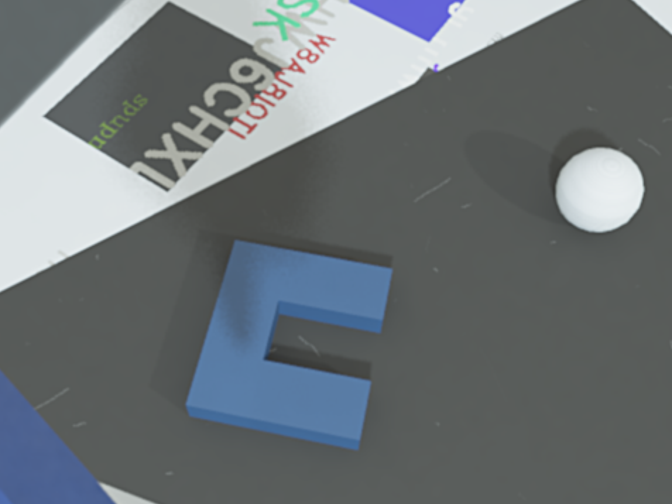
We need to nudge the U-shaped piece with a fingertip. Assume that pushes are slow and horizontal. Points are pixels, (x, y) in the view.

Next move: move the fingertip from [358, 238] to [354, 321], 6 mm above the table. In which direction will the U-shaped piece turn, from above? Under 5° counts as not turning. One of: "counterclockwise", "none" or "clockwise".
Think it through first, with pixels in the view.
In the view, it goes mostly down.
The center of mass is at [285, 338].
The push's line passes right of the center of mass.
Pushing down, right of the center of mass, turns it clockwise.
Answer: clockwise
